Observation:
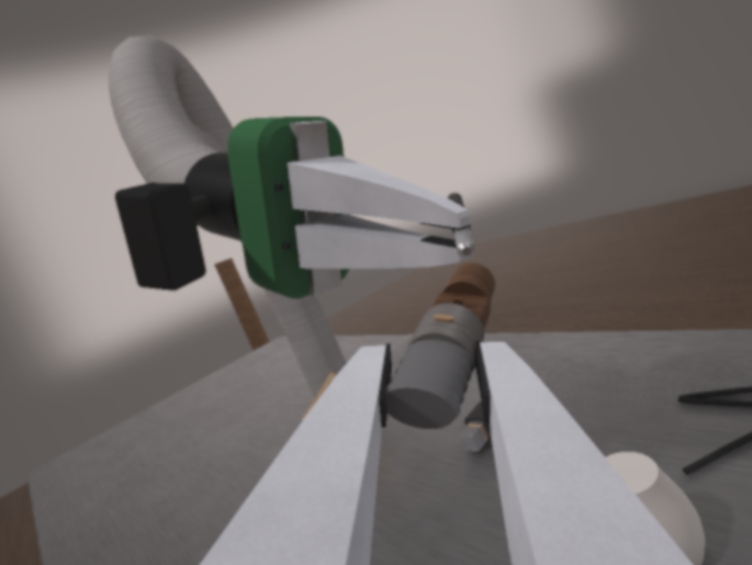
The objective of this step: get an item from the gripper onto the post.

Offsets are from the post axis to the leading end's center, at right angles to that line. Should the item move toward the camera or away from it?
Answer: toward
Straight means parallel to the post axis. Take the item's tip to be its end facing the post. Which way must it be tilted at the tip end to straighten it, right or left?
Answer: left
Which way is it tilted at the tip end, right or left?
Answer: right
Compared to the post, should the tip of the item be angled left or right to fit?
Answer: Left.
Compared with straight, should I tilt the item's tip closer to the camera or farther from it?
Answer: Farther from the camera.
